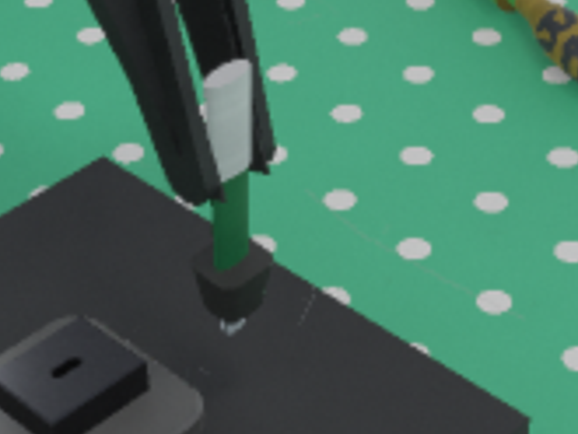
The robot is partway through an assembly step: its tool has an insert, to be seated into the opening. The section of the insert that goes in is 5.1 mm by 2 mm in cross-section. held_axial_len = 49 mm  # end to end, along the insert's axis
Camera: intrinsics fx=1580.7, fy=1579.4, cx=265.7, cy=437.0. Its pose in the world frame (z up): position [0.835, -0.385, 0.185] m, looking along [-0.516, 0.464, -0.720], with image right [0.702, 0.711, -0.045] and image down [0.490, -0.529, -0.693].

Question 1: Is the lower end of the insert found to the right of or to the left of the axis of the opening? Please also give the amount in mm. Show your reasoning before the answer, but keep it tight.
Leading end at (234, 327), opening at (66, 367)
Gap along the axis ≈ 0.2 mm
Pushed straight in, it lands at (234, 328)
Its miss has a component of 171.7 px right
Scale that way ≈ 6.41 px/mm
Offset = 171.7 / 6.41 = 26.8 mm
Final answer: 26.8 mm right
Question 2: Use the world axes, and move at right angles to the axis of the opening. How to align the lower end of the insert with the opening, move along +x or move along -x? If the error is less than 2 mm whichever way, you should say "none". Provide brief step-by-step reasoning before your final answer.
Move right ≈ -26.8 mm, along [0.60, 0.80, 0.00]
Move to the far side ≈ -3.9 mm, along [-0.80, 0.60, 0.00]
x: -26.8 × 0.6 + -3.9 × -0.8 = -13.0 mm
Final answer: -x
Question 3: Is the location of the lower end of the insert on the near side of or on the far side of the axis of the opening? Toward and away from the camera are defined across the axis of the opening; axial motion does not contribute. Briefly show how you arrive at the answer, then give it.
Leading end at (234, 327), opening at (66, 367)
Gap along the axis ≈ 0.2 mm
Pushed straight in, it lands at (234, 328)
Its miss has a component of 16.7 px to the far side
Scale that way ≈ 4.32 px/mm
Offset = 16.7 / 4.32 = 3.9 mm
Final answer: far side
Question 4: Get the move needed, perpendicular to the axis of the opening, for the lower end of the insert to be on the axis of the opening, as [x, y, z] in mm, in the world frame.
[-12.9, -23.8, 0.0]
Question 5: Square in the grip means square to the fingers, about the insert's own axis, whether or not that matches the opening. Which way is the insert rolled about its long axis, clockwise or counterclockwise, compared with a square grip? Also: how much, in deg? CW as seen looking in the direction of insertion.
Hard to tell from this view: somewhere between 7 deg clockwise and 30 deg counterclockwise. I'd look again from closer, or from another side.
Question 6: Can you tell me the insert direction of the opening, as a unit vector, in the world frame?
[0.00, 0.00, -1.00]
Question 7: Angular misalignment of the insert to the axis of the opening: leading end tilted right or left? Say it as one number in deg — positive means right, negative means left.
-2
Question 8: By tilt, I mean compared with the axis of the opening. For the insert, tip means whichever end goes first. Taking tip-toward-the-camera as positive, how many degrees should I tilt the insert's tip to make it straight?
5 degrees
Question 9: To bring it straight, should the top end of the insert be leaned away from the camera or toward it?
Lean it 5 degrees away from the camera.
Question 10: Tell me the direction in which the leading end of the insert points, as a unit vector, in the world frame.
[-0.09, 0.03, -1.00]
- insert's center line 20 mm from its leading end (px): (231, 234)
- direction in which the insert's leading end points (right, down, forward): [0.00, 0.63, 0.78]
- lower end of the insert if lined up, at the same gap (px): (65, 366)
